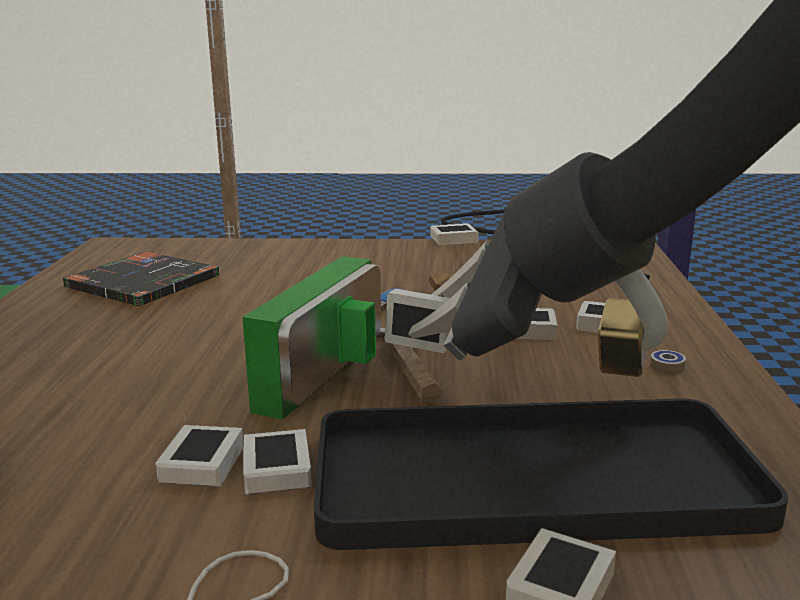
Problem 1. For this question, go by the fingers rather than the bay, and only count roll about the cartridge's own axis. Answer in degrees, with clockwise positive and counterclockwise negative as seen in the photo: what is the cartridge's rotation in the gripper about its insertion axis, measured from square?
+28.2°
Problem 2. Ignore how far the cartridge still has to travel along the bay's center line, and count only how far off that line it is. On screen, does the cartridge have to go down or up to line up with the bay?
Down
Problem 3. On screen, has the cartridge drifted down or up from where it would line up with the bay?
Up
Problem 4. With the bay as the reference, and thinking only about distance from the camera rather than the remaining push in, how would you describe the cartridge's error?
Further from the camera than the target
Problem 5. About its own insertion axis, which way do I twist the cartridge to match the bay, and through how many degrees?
Counterclockwise, through 6.4 degrees.
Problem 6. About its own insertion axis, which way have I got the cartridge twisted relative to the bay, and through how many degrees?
Clockwise, through 6.4 degrees.
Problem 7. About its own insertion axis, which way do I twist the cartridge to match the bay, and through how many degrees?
Counterclockwise, through 6.4 degrees.
